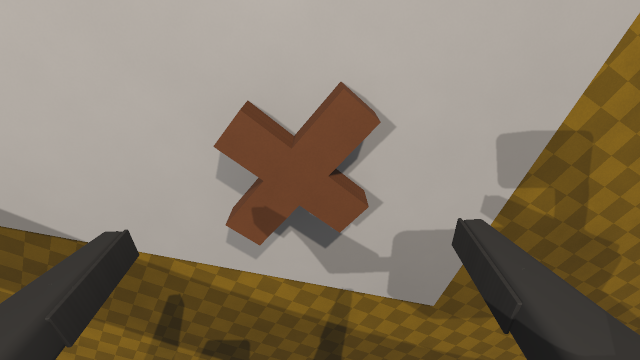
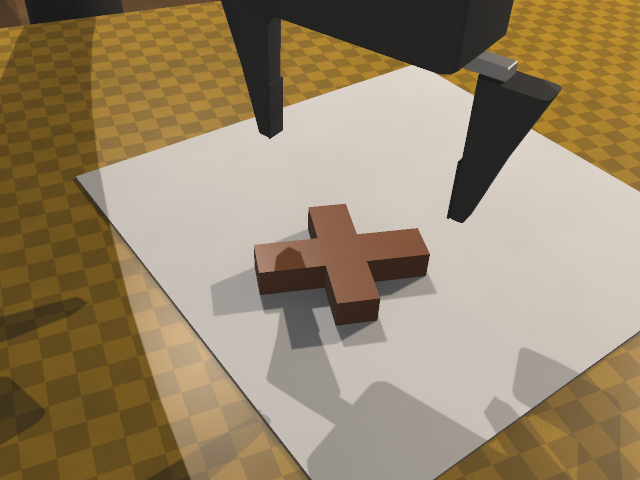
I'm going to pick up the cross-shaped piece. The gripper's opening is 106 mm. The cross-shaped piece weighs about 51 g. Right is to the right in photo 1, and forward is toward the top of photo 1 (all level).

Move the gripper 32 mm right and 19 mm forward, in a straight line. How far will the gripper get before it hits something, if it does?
All the way

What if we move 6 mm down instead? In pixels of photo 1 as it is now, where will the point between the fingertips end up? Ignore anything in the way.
[294, 224]

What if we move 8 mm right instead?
[317, 237]

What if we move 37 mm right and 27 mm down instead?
[388, 192]

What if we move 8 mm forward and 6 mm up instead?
[291, 230]

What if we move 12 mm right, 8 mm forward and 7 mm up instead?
[332, 230]

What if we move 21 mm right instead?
[356, 236]

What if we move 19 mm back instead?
[296, 278]

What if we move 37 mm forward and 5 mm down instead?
[288, 122]
